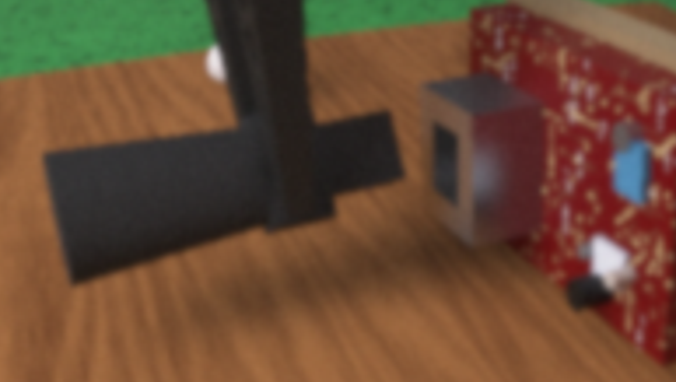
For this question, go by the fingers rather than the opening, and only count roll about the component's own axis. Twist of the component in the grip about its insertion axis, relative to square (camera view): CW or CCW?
CCW

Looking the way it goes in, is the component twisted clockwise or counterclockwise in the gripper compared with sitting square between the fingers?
It's twisted counterclockwise in the gripper.

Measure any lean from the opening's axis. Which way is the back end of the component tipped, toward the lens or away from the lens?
Away from the lens

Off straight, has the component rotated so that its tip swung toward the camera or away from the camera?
Toward the camera

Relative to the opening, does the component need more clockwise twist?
Yes.

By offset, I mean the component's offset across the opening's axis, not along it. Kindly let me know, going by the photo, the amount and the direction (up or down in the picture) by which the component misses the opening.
Up, 5.1 mm
